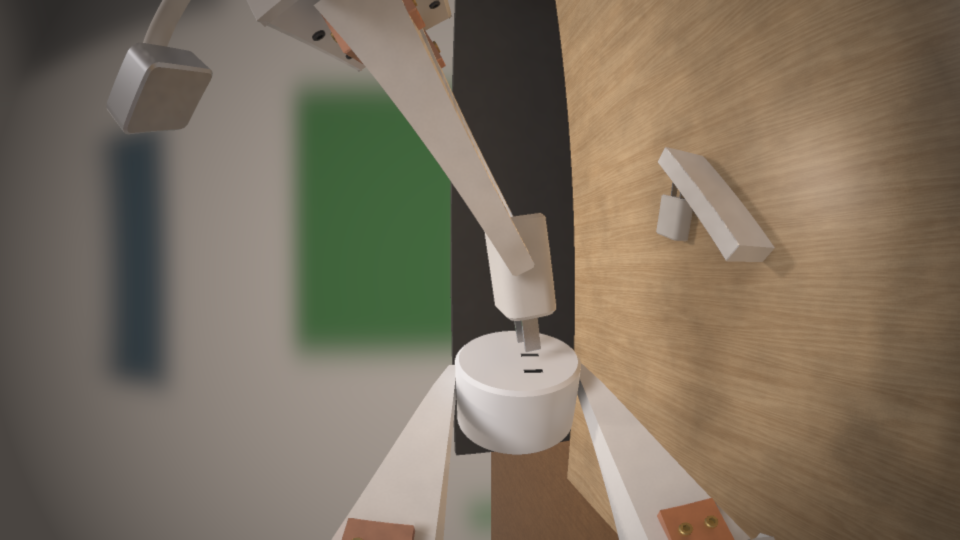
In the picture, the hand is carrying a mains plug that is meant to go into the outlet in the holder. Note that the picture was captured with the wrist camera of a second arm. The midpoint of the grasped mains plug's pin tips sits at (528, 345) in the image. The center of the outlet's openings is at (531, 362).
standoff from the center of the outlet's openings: 3.9 mm
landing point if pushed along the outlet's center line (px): (528, 354)
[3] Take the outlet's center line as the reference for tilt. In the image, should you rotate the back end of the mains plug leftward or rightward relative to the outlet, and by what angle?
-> Rightward, 9.4°
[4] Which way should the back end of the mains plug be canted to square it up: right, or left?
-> It should be canted right.
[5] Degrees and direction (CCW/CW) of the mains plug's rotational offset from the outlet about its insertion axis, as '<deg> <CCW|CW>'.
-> 10.1 CCW
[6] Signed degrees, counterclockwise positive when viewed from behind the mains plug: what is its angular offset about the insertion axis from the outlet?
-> +10.1
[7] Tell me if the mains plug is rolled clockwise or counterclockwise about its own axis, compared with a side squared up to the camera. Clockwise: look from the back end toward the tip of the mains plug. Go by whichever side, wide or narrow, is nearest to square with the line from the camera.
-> counterclockwise
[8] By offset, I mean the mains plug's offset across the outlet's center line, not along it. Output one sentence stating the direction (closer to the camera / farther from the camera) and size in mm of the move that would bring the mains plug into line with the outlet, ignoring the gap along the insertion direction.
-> Move it 7.1 mm closer to the camera.
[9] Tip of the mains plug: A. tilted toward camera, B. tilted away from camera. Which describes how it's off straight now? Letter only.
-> A
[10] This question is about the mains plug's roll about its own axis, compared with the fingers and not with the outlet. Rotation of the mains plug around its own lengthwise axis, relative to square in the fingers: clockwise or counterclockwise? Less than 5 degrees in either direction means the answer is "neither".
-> counterclockwise
